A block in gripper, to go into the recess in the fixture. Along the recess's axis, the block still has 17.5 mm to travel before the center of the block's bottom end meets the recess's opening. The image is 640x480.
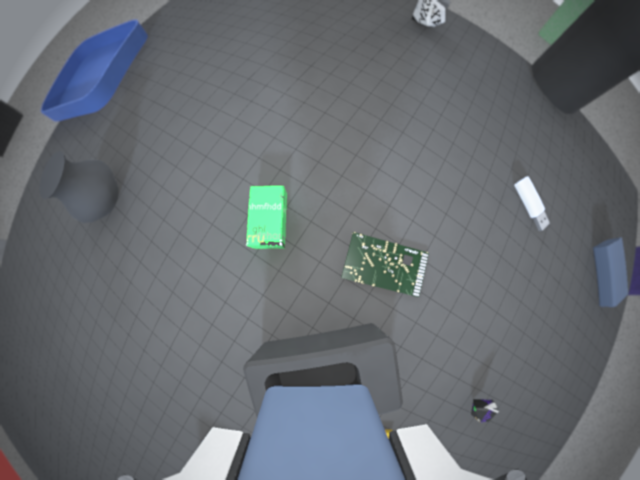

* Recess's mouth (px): (314, 394)
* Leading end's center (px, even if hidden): (317, 409)
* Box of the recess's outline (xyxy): [265, 362, 363, 421]
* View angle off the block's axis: 35 degrees
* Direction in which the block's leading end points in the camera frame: [-0.04, 0.01, 1.00]
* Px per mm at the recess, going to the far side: 1.9
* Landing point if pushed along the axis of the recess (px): (318, 391)
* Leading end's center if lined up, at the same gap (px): (313, 412)

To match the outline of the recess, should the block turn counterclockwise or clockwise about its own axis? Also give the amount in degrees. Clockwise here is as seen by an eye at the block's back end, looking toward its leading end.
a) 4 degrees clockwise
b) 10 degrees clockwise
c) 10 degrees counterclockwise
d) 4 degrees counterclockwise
c

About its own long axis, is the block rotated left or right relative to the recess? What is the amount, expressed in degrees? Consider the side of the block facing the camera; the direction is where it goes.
Right, 10 degrees

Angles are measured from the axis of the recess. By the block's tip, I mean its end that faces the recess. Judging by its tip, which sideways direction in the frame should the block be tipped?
Right

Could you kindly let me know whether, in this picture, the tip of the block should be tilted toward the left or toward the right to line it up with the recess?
The tip should be tilted toward the right.

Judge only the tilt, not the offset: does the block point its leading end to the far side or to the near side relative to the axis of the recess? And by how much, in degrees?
Near side, 6 degrees
